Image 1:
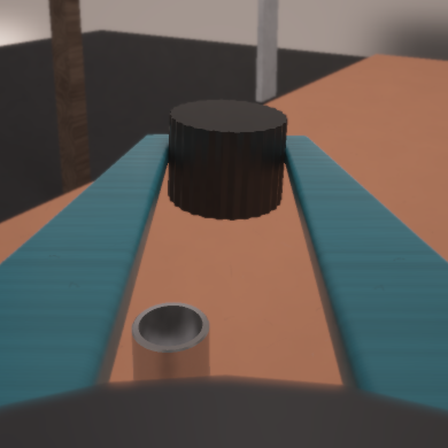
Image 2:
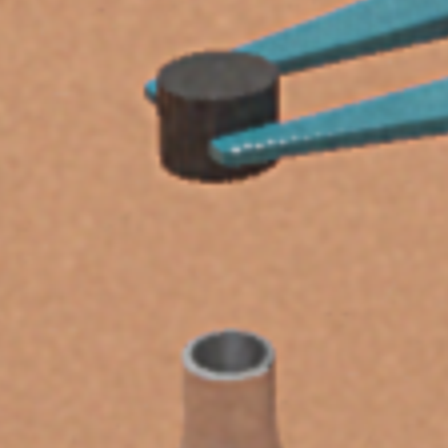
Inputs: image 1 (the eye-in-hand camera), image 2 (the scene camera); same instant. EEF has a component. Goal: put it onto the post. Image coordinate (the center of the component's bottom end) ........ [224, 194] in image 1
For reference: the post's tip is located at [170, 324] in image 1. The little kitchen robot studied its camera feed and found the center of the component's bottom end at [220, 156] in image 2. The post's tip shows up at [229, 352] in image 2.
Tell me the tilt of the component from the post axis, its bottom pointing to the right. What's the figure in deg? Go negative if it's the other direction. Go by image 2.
+1
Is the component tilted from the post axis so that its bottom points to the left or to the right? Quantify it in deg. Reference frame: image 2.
right, 1°
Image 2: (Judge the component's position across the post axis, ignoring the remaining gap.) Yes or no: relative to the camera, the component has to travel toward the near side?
Yes
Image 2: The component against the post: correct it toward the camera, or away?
toward the camera
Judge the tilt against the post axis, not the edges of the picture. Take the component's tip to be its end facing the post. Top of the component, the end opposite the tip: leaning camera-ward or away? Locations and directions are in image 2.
Away
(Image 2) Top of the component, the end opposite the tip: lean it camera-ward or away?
Camera-ward
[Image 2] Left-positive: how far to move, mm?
-1.4 mm
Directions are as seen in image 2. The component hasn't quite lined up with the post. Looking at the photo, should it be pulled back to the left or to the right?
It should be pulled back to the right.
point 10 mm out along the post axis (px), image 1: [169, 292]
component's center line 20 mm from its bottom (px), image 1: [228, 116]
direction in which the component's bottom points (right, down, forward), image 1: [-0.04, 0.97, 0.25]
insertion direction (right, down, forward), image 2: [-0.01, 0.94, 0.34]
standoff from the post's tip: 0.0416 m
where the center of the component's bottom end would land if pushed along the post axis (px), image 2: [222, 315]
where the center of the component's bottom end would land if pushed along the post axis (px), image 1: [224, 340]
